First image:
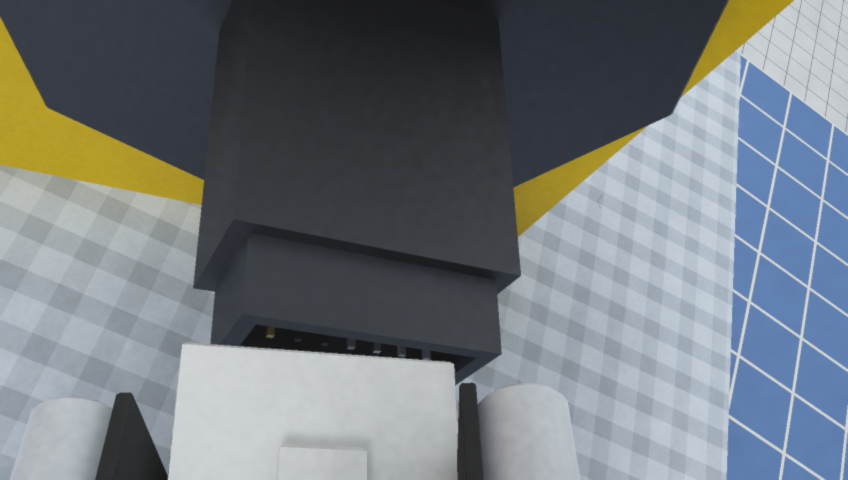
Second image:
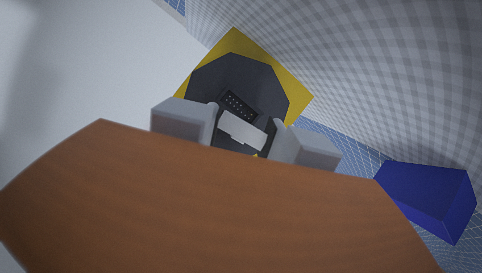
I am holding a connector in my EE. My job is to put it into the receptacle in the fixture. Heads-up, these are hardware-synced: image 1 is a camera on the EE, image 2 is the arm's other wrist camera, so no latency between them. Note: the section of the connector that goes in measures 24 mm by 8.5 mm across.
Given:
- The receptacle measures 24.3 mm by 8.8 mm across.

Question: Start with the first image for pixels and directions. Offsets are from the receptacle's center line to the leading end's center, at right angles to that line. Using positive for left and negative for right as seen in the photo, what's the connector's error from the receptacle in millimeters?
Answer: +4.0 mm
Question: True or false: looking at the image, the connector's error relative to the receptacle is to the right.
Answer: False
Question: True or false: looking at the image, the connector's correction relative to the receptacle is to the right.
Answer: True
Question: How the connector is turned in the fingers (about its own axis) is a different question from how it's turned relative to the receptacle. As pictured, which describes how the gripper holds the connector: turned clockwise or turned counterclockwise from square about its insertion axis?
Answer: It's held turned clockwise from square.
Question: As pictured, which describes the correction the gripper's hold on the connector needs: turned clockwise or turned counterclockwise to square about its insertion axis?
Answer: It needs to be turned counterclockwise.
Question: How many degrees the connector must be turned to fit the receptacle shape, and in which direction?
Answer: 10° clockwise
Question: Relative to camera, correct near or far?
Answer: Far
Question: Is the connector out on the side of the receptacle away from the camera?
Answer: No
